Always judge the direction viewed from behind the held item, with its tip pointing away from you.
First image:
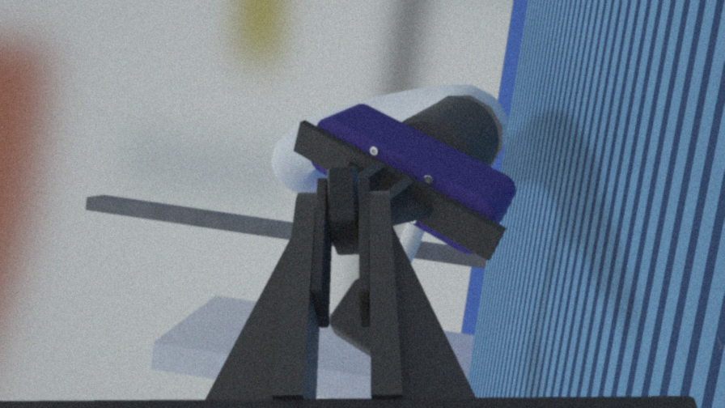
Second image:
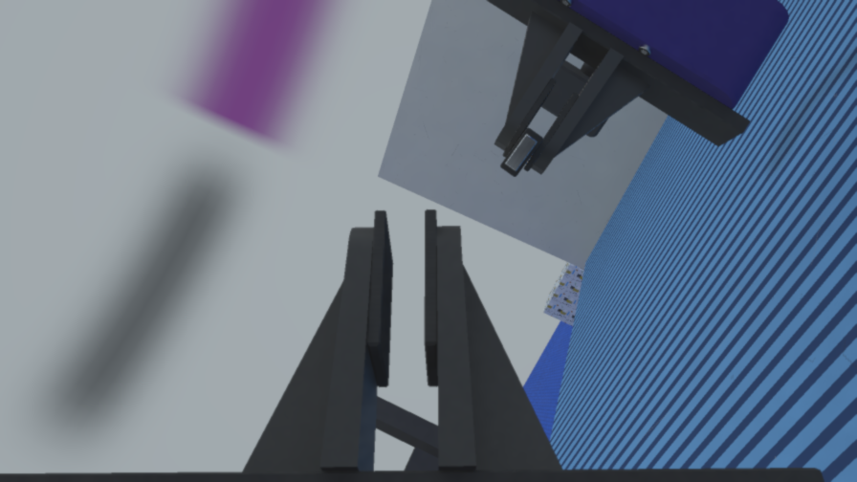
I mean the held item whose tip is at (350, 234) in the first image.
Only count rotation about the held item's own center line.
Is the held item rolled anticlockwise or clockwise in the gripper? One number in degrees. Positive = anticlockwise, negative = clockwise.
+2.7

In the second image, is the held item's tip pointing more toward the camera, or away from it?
Toward
